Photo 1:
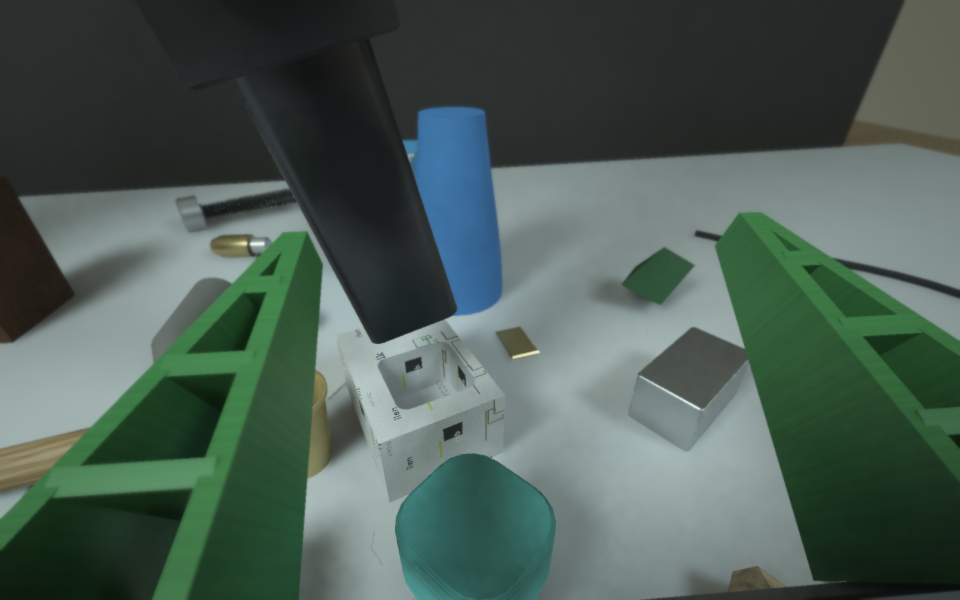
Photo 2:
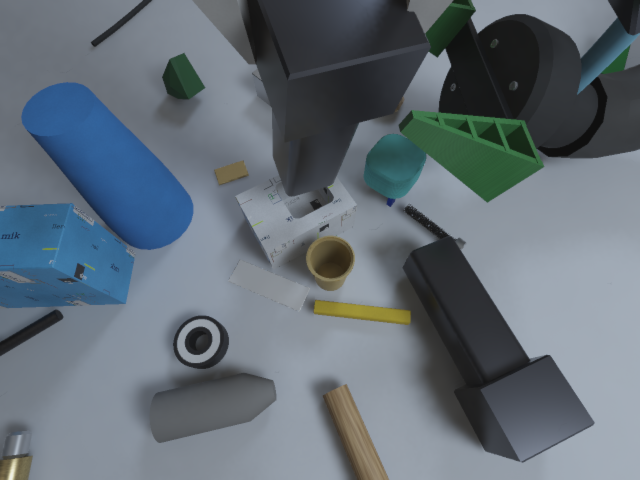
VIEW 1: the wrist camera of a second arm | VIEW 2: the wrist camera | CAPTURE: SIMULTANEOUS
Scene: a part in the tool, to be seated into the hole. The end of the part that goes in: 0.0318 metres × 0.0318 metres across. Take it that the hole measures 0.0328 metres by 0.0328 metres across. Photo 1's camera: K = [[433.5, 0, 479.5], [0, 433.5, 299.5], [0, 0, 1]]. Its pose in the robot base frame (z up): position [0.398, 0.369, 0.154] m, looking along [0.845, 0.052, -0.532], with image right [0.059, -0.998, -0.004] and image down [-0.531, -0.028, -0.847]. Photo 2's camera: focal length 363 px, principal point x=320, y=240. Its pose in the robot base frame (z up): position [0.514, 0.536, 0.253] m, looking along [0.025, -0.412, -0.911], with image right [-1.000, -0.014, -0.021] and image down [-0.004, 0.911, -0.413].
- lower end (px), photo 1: x=408, y=305
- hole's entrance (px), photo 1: x=425, y=372
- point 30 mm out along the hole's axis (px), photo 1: x=419, y=311
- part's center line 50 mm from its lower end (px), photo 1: x=355, y=180
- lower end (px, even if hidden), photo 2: x=303, y=168
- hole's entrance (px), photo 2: x=304, y=192
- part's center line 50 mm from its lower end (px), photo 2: x=311, y=126
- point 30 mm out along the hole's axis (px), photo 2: x=301, y=167
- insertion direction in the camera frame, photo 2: [0.02, 0.41, 0.91]
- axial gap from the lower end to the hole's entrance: 33.5 mm
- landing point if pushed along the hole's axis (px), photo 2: x=306, y=196
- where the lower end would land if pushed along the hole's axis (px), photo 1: x=416, y=374
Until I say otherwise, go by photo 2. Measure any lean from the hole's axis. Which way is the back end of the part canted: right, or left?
It's canted right.
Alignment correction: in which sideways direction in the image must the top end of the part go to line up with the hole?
Left
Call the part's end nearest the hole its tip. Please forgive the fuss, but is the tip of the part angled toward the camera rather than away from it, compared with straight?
No
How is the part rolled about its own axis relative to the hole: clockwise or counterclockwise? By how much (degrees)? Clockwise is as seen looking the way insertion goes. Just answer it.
clockwise, 10°
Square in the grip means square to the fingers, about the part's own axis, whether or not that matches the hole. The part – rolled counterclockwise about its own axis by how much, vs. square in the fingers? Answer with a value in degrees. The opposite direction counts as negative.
20
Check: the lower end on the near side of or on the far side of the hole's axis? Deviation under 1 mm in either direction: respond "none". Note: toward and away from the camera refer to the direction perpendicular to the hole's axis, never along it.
near side
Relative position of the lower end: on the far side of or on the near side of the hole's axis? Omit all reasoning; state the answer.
near side
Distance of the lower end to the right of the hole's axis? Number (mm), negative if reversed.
1.1
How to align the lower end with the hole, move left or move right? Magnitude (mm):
left, 1.1 mm
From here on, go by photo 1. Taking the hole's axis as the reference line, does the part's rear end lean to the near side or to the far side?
near side
